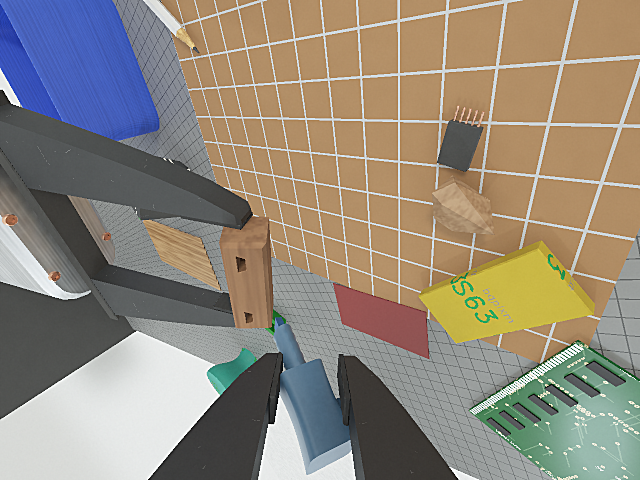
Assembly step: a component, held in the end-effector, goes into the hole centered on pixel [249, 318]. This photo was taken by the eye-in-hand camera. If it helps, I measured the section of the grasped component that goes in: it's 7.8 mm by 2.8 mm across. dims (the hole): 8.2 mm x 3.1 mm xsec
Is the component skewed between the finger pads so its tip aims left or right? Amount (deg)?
left, 25°

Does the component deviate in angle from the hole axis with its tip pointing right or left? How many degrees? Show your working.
Tip at [277, 321]
50 mm back along its center line: [331, 454]
If it were straight, that would be at [270, 471]
The difference has a component of 60.8 px right
At about 3.37 px/mm, that's 60.8 / 3.37 = 18.0 mm
Its back end leans asin(18.0 / 50) = 21° that way, so its tip points left
Answer: left, 21°

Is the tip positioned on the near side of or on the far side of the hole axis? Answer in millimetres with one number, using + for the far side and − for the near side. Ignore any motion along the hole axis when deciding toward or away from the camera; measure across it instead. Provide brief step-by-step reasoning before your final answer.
Tip at [277, 321], hole at [249, 318]
Gap along the axis ≈ 4.7 mm
Pushed straight in, it lands at [278, 312]
Its miss has a component of 7.4 px to the near side
Scale that way ≈ 1.42 px/mm
Offset = 7.4 / 1.42 = 5.2 mm
Answer: -5.2
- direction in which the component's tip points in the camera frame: [-0.42, -0.63, 0.66]
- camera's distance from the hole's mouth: 14.2 cm
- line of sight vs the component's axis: 58°
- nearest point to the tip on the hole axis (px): [247, 327]
